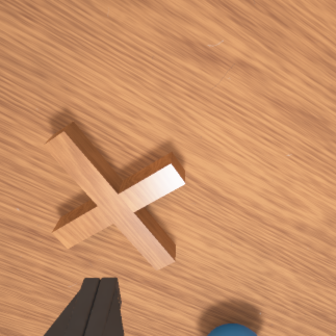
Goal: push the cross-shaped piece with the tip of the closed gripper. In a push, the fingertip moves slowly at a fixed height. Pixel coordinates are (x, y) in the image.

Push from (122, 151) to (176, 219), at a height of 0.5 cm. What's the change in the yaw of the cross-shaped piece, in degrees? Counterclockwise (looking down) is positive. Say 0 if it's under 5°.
-47
